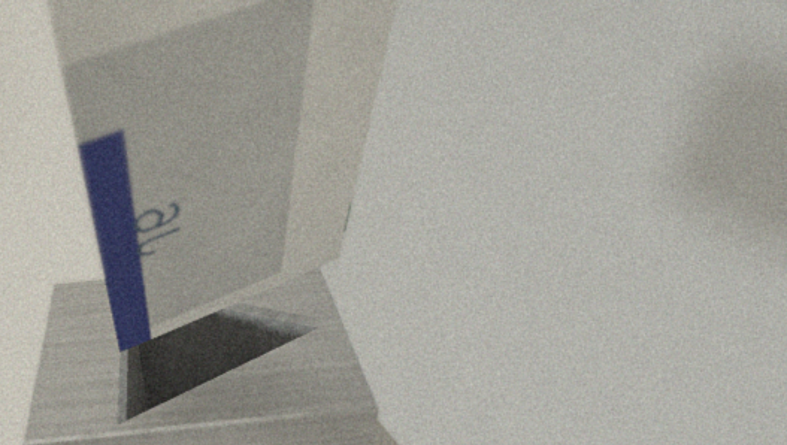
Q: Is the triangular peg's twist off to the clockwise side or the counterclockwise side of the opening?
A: clockwise
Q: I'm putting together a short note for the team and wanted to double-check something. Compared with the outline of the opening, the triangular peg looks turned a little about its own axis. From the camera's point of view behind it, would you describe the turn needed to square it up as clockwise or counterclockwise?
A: Counterclockwise
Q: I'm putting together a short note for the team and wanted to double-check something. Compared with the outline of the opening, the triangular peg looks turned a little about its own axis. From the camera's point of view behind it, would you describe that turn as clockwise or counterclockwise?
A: Clockwise
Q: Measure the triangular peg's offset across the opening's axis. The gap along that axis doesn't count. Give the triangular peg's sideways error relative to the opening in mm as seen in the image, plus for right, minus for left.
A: +2.5 mm
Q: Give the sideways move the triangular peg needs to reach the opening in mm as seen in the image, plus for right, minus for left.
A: -2.5 mm
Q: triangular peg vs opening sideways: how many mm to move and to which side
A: 2.5 mm, left
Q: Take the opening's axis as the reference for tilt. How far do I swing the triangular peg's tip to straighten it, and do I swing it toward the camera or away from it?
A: 20°, toward the camera
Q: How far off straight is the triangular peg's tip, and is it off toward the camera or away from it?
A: 20°, away from the camera
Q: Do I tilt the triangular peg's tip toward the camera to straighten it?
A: Yes.
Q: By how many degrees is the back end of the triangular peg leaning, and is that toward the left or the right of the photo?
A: 2°, toward the right.
